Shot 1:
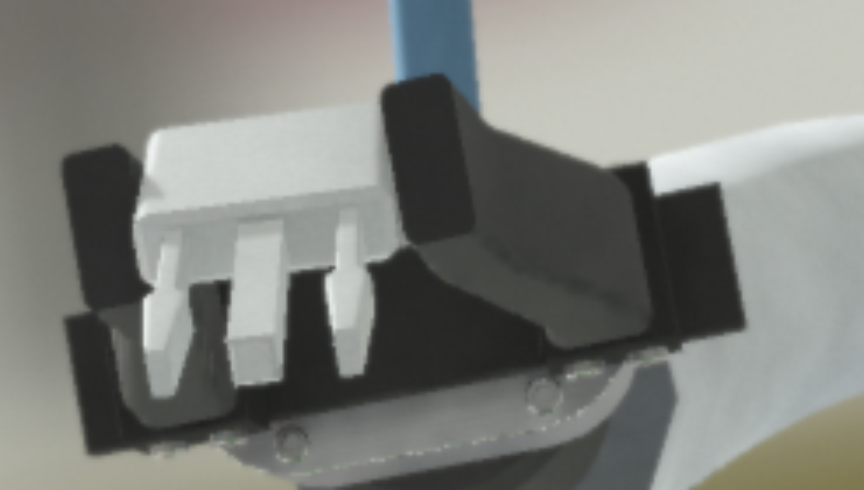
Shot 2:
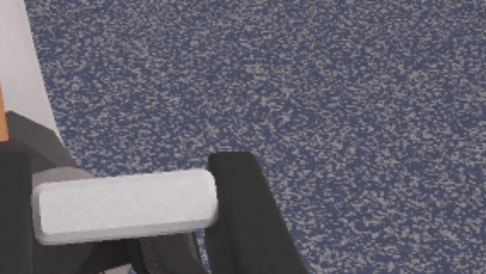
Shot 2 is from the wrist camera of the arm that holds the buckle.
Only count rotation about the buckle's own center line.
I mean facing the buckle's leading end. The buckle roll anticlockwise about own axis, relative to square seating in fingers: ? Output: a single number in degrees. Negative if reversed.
-5

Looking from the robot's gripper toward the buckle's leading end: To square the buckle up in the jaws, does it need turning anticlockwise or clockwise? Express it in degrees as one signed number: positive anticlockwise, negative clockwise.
-5

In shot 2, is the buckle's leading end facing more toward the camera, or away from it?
Away

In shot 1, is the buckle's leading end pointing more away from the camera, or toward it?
Toward
